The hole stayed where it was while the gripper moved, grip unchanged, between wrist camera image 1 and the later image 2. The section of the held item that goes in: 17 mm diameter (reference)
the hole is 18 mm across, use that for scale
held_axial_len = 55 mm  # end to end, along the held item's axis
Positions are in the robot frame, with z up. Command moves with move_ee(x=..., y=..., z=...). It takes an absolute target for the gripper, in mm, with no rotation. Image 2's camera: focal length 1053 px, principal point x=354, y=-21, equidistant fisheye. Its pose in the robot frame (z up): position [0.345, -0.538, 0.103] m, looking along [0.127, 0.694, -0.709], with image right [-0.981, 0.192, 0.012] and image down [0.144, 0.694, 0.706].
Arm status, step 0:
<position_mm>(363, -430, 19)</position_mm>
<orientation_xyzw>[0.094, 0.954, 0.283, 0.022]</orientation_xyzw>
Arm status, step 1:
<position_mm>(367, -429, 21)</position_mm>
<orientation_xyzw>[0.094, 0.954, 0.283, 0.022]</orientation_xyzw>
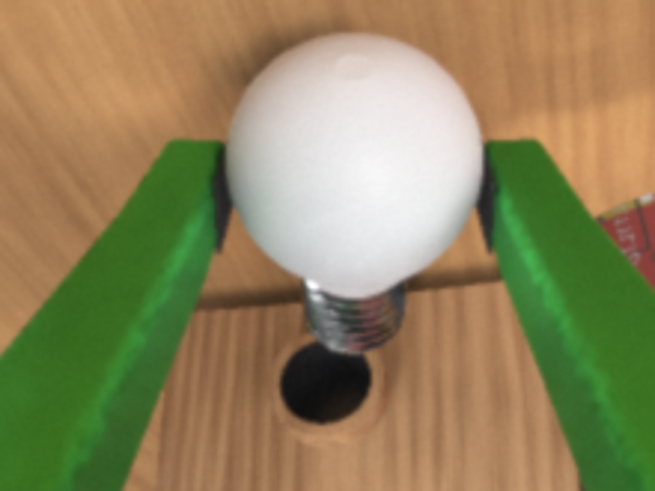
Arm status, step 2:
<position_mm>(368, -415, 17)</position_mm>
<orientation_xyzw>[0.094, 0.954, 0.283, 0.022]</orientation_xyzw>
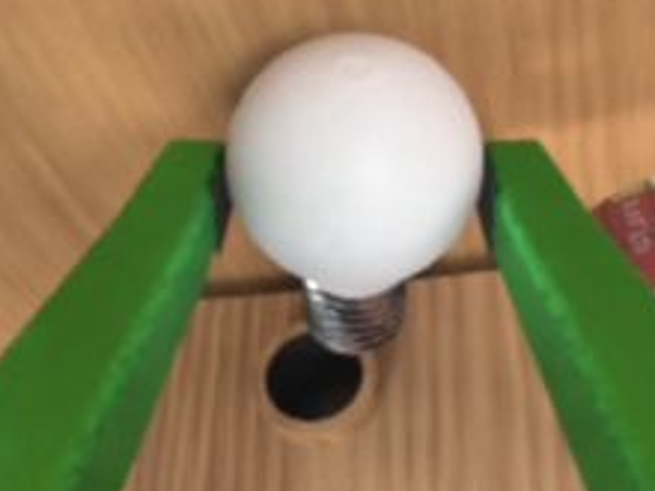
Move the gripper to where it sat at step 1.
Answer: move_ee(x=367, y=-429, z=21)
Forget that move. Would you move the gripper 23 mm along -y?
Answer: move_ee(x=368, y=-438, z=17)
